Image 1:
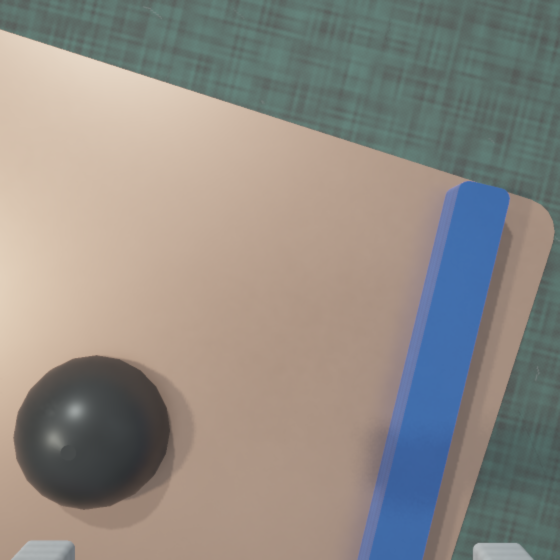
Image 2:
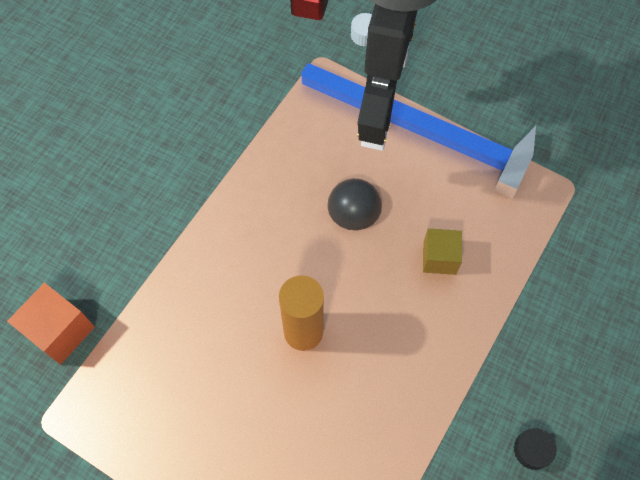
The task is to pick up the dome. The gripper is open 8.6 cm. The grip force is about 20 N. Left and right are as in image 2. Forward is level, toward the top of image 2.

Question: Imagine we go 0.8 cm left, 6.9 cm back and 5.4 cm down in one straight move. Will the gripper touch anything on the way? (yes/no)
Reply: no
